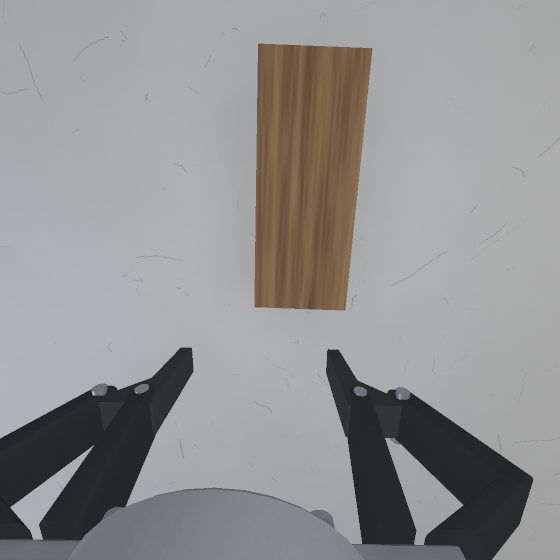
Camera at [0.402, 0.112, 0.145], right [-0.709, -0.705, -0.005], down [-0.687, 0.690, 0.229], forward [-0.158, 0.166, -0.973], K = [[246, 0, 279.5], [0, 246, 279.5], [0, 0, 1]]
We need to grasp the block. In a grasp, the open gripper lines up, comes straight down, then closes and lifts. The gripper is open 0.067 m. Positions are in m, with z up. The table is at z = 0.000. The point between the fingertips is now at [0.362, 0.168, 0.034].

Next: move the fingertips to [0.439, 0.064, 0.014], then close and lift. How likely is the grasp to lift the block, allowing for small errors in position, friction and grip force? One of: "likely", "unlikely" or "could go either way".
likely

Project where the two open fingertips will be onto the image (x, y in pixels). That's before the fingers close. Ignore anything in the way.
[224, 87] and [369, 89]

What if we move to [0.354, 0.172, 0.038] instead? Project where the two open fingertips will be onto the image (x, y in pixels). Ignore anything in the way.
[195, 380] and [331, 381]

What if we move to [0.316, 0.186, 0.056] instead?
[226, 475] and [373, 477]
